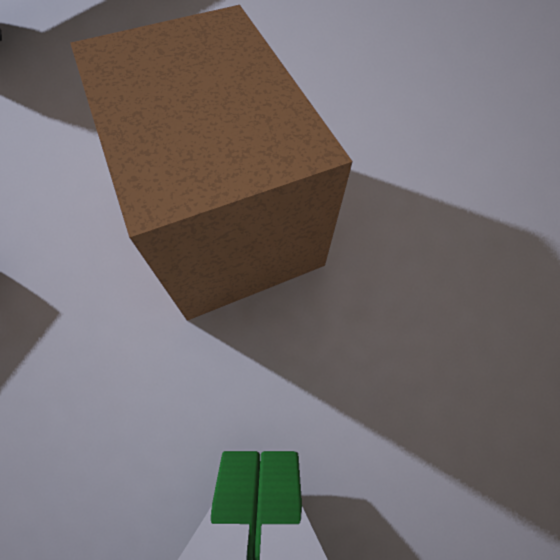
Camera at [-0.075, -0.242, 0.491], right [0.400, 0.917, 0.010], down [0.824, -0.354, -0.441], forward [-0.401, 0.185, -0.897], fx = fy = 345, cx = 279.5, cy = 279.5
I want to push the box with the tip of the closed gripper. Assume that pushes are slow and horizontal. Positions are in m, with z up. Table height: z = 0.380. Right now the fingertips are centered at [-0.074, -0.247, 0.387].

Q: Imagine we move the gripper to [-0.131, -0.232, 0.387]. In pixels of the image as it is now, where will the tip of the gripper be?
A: [235, 268]

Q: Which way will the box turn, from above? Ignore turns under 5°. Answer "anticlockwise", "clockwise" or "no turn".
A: no turn
